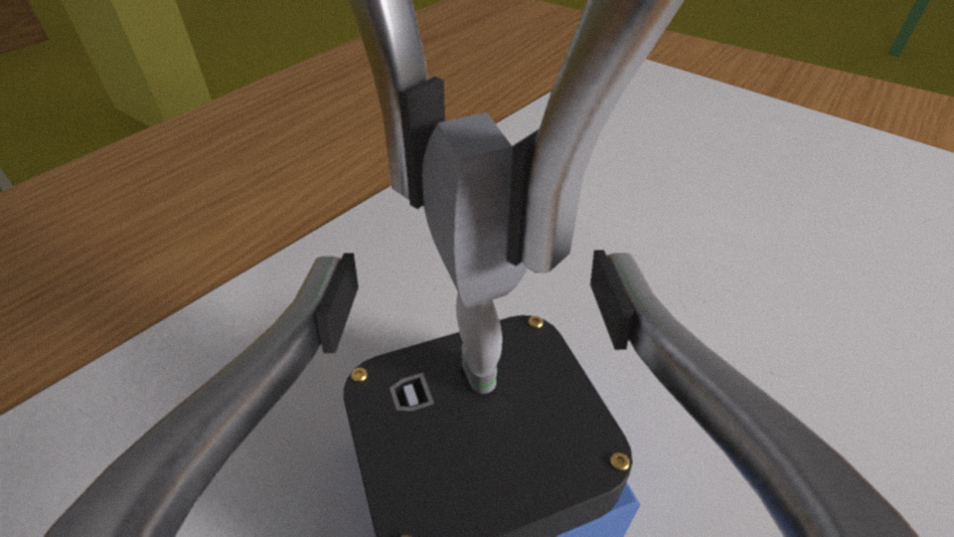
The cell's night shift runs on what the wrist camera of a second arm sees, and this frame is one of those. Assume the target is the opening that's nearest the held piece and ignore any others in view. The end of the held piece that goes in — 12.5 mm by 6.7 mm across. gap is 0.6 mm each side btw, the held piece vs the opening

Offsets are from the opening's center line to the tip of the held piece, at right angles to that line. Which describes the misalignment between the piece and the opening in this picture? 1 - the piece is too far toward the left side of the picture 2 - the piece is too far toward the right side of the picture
2
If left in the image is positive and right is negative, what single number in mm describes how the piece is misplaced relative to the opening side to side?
-0.9 mm
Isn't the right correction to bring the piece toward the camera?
No
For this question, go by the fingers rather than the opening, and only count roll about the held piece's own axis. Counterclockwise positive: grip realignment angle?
+27.5°
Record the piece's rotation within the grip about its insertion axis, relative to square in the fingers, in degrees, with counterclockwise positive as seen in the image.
-27.5°
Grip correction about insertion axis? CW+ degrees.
-27.5°
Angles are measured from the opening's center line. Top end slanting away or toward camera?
toward
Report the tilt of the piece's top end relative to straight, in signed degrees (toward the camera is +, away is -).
+3.4°
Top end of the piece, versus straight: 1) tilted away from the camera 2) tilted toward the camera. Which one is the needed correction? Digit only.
1
